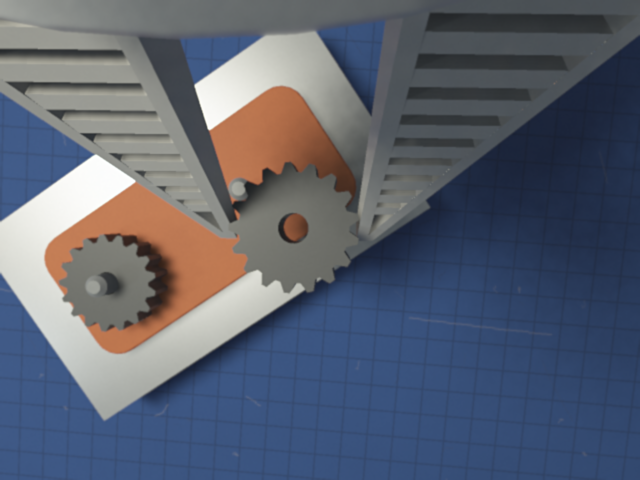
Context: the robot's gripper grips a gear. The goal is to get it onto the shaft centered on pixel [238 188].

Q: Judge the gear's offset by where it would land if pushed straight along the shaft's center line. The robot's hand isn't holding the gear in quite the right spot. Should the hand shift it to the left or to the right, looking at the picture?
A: It should shift it to the left.
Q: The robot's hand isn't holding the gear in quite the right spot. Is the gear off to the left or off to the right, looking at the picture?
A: It's off to the right.
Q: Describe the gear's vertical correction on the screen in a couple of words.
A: Move it up
